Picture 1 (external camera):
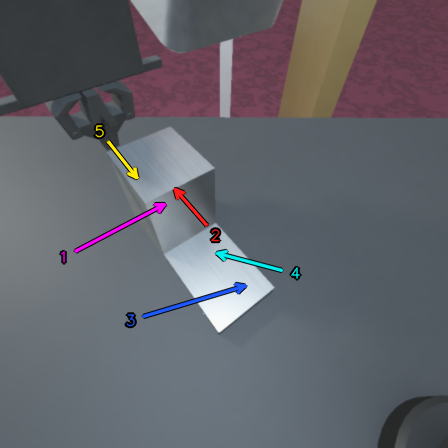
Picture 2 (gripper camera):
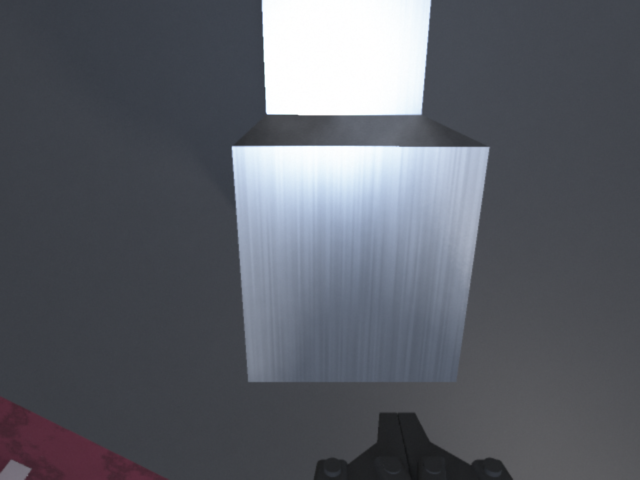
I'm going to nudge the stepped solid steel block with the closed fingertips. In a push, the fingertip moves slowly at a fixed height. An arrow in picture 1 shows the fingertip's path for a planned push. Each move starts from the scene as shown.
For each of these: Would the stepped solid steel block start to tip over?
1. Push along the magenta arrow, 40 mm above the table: No.
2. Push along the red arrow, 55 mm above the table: No.
